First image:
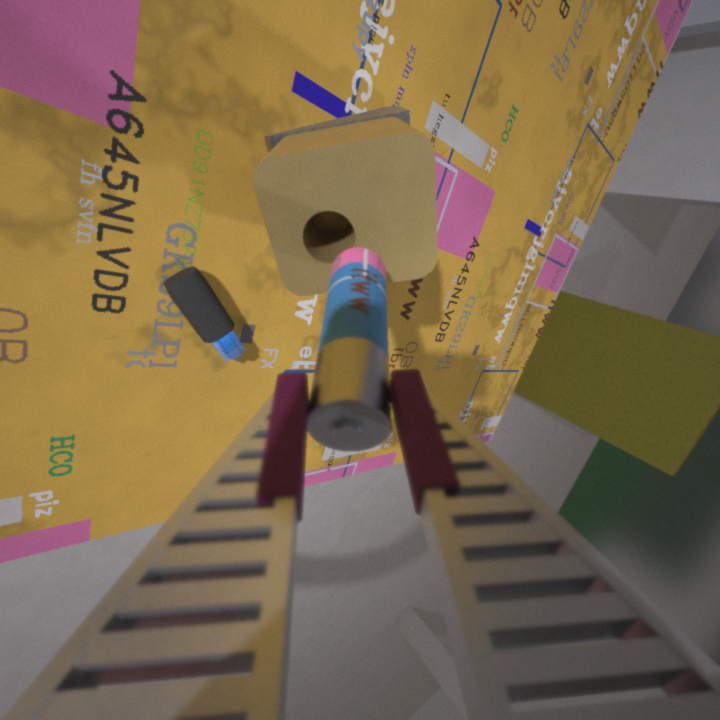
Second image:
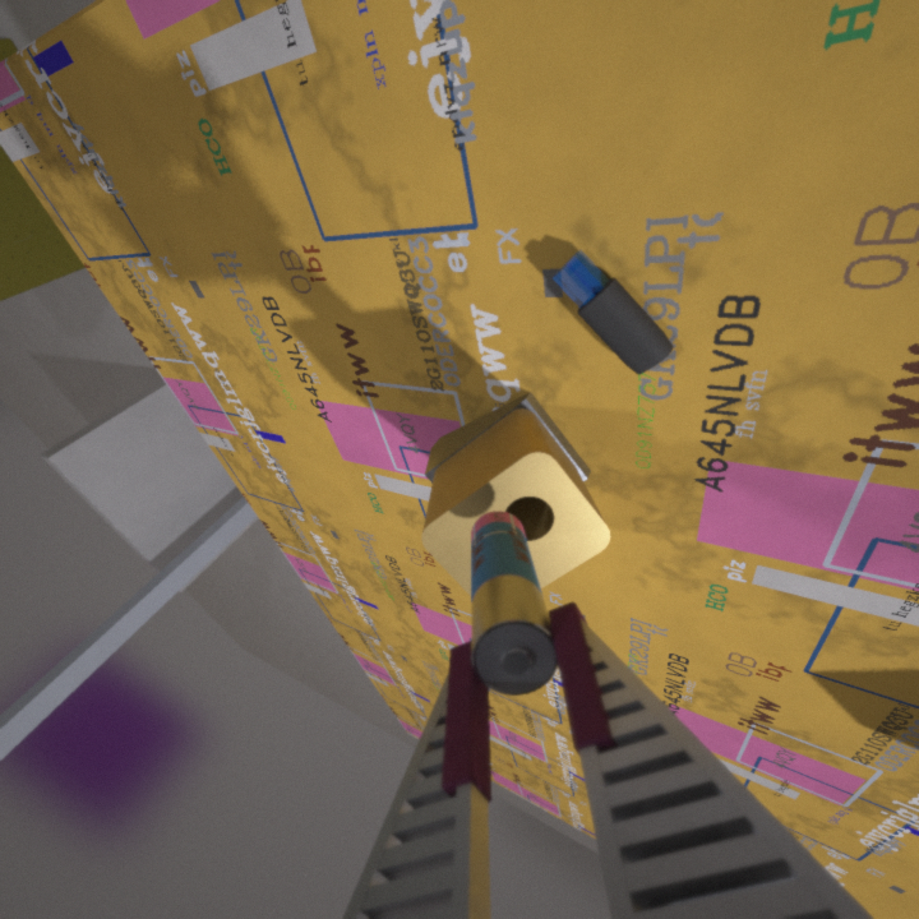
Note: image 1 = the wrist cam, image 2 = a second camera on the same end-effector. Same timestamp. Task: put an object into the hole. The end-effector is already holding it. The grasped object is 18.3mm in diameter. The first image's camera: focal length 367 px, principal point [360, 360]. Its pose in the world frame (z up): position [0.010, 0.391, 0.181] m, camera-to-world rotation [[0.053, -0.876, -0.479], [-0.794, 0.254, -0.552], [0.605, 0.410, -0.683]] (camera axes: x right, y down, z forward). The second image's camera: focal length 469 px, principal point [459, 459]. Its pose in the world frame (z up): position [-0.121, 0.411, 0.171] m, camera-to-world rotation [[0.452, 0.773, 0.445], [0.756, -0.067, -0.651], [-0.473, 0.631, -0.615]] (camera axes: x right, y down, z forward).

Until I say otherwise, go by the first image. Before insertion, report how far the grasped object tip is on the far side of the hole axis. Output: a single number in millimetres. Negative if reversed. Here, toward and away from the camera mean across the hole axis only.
+6.9
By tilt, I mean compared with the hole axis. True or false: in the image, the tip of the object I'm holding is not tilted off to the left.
True
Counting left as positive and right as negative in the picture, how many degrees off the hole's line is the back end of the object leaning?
4.1°
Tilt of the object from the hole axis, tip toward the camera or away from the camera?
Toward
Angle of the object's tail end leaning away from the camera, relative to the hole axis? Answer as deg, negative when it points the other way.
+6.3
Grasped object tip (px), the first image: [358, 272]
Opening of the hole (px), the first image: [329, 238]
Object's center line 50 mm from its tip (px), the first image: [351, 378]
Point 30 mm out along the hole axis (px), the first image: [326, 272]
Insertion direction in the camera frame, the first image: [-0.04, -0.60, 0.80]
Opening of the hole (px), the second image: [528, 519]
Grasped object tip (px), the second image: [497, 535]
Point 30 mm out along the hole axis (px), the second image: [539, 565]
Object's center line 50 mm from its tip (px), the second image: [509, 618]
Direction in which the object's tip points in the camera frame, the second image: [0.02, -0.24, 0.97]
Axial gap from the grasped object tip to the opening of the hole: 13.9 mm
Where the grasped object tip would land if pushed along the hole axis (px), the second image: [495, 516]
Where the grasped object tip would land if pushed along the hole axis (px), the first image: [357, 256]
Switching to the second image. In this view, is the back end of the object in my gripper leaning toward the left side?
No
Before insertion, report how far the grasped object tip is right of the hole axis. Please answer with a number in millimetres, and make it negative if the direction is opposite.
-11.8
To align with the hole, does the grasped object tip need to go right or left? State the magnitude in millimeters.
Right, 11.8 mm
